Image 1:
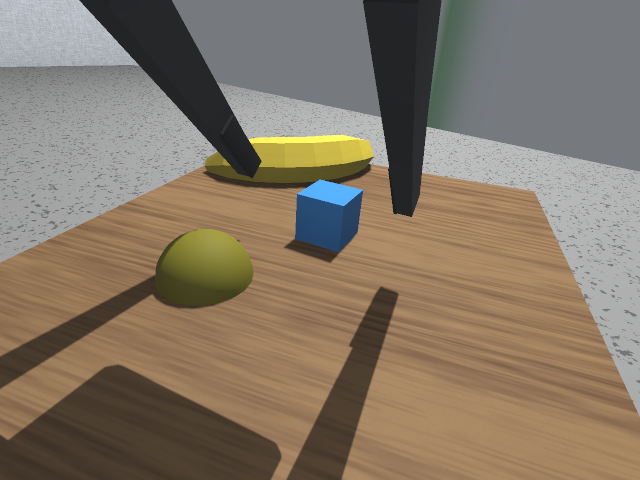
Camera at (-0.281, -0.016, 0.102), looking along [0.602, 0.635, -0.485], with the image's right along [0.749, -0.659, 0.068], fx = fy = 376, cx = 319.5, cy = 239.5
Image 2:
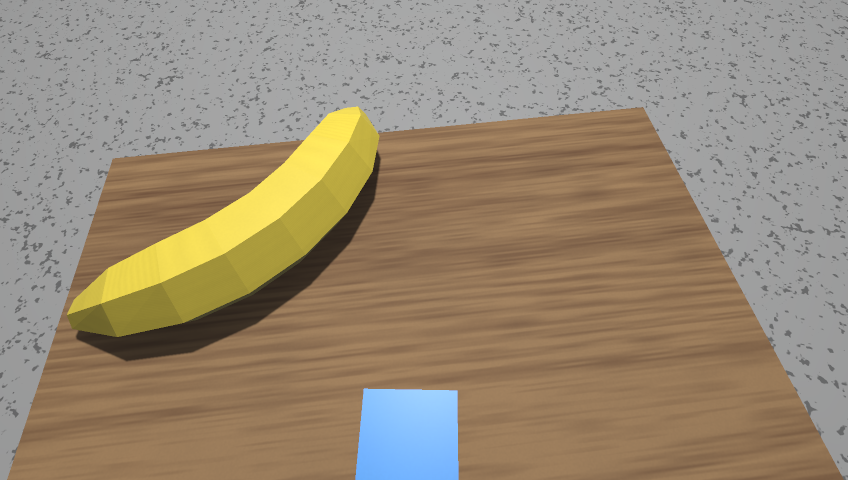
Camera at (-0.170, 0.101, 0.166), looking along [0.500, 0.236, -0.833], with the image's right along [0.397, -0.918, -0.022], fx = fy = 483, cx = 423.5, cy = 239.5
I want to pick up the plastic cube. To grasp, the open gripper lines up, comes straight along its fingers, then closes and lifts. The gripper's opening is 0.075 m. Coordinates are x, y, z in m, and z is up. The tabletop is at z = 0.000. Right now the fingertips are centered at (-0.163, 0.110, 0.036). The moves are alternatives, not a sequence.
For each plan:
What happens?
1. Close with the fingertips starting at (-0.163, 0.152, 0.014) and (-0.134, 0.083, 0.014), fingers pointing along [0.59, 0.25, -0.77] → It's held firmly, and lifts cleanly.
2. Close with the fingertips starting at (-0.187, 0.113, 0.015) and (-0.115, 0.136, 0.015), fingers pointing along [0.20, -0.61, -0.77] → It's held firmly, and lifts cleanly.
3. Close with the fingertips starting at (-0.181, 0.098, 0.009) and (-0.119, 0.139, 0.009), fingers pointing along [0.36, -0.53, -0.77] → It's held firmly, and lifts cleanly.
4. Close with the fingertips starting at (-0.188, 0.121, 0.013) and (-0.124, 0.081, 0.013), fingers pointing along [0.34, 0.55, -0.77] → A finger catches its edge, and pushes it aside.
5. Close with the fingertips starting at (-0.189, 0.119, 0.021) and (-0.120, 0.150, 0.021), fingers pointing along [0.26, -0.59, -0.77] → It slips out as the fingers close.
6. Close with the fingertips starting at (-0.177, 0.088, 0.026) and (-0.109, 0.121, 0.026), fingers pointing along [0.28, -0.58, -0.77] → It's held firmly, and lifts cleanly.
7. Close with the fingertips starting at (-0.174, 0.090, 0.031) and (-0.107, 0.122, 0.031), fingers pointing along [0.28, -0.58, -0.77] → The fingers miss it, and close on air.
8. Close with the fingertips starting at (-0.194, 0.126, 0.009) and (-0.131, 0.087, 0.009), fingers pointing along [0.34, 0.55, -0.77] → A finger hits the dome on the way in.
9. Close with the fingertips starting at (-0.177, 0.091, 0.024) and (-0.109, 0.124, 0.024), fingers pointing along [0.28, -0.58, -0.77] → It's held firmly, and lifts cleanly.
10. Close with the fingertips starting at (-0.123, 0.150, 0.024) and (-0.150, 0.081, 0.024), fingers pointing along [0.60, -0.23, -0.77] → It slips out of the fingers as they lift.
